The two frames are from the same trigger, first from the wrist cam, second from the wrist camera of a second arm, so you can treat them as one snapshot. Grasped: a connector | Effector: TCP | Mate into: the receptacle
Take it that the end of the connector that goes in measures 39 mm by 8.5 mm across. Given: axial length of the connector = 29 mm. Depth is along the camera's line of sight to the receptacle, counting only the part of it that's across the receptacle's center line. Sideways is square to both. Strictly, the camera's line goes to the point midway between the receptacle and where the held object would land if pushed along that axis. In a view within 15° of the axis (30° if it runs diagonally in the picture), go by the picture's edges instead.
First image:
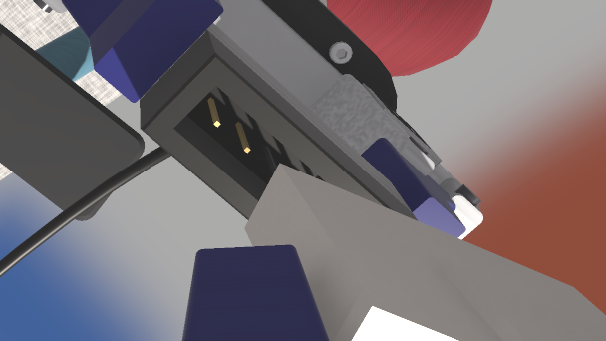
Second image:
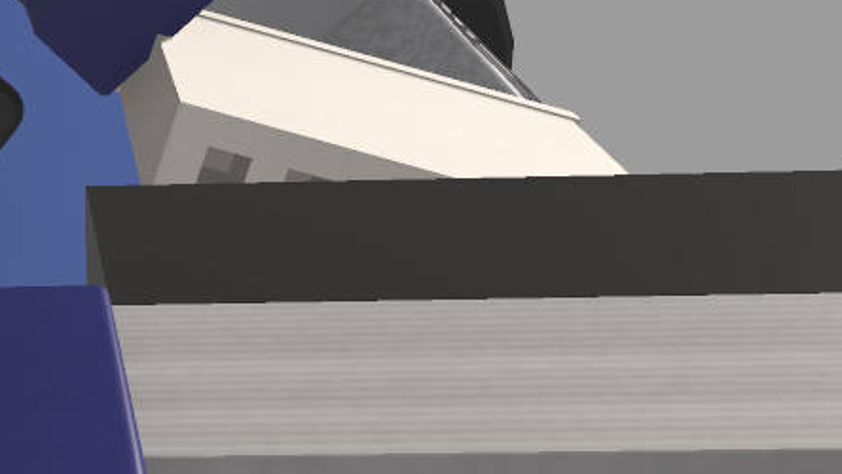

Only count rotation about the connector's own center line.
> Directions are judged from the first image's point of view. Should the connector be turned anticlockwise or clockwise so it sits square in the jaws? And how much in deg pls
anticlockwise, 29°
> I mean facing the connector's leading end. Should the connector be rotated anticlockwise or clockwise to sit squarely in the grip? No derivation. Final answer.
clockwise
